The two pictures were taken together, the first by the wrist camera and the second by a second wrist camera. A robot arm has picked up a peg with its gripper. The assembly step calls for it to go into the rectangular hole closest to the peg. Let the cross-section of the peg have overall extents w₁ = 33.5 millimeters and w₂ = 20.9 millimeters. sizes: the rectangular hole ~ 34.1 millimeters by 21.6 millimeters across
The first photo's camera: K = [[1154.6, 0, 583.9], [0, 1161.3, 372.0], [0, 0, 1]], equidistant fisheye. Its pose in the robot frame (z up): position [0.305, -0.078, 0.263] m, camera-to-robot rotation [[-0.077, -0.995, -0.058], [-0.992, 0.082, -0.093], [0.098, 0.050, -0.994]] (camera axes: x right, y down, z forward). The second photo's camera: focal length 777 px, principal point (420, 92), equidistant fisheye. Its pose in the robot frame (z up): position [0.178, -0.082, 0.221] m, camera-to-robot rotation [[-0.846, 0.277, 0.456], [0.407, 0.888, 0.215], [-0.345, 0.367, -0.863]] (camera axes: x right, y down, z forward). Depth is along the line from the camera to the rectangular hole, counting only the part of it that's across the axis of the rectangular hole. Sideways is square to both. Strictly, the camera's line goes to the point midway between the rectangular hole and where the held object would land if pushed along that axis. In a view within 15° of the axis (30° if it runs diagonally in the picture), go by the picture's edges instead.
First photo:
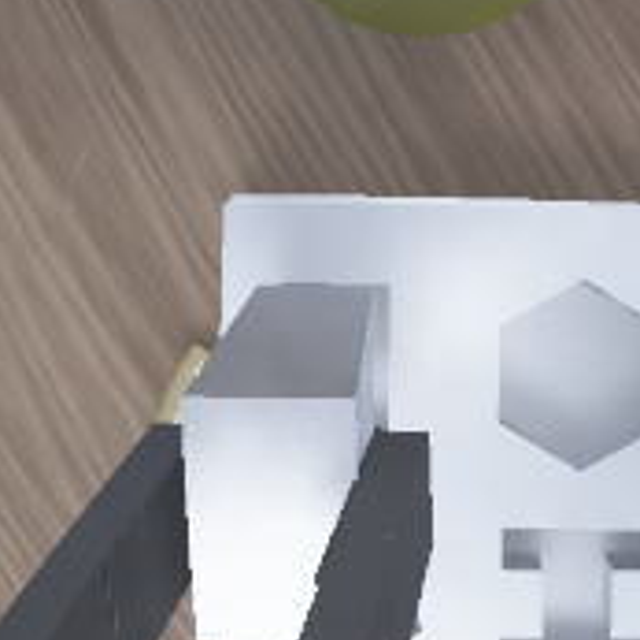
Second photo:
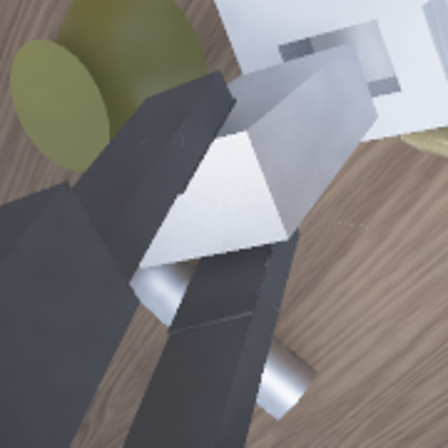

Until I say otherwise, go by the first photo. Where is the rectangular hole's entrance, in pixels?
(334, 371)
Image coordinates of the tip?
(316, 376)
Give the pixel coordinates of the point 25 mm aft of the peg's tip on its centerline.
(304, 417)
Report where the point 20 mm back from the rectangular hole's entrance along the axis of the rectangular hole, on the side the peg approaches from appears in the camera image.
(321, 376)
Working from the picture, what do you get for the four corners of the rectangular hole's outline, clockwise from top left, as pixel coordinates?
(282, 282), (390, 284), (388, 458), (280, 456)
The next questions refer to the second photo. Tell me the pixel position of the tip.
(308, 96)
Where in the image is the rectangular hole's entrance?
(337, 68)
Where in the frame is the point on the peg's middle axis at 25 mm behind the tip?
(275, 125)
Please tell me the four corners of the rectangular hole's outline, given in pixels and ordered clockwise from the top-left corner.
(277, 46), (376, 19), (402, 91), (302, 112)
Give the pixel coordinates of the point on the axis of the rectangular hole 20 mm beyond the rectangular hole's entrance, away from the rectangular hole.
(304, 93)
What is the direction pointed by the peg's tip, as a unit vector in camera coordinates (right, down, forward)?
[0.17, -0.27, 0.95]
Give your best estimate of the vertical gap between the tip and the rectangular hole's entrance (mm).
19.0
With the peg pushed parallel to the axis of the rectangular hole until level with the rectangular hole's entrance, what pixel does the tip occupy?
(339, 71)
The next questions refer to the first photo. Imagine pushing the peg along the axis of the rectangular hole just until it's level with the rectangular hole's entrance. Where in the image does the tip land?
(329, 371)
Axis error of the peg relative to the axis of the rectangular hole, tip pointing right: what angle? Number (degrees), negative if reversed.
-3
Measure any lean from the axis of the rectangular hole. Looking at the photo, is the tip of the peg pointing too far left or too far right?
It's pointing too far left.
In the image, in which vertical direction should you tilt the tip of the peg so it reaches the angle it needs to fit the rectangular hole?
Down
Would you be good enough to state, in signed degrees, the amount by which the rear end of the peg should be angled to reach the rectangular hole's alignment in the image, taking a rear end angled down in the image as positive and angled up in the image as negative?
-12°
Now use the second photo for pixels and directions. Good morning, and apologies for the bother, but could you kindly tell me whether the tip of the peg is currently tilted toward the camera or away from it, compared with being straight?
Away
